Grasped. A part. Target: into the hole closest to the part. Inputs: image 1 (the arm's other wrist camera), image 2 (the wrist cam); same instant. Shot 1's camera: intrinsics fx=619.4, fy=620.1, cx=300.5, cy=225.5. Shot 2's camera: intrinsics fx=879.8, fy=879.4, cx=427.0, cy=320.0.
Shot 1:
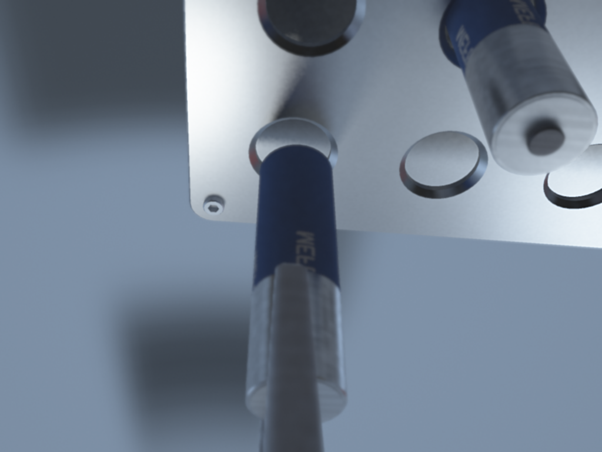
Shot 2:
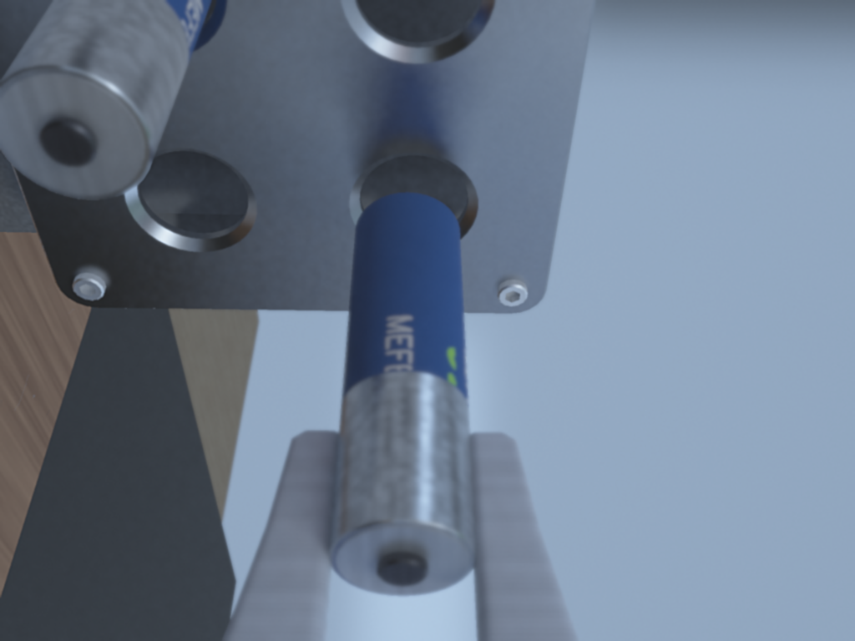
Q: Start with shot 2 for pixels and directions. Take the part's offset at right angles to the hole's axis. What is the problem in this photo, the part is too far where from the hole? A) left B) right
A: A
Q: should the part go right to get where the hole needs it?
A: yes
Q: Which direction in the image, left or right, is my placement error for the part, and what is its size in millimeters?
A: Left, 1 mm
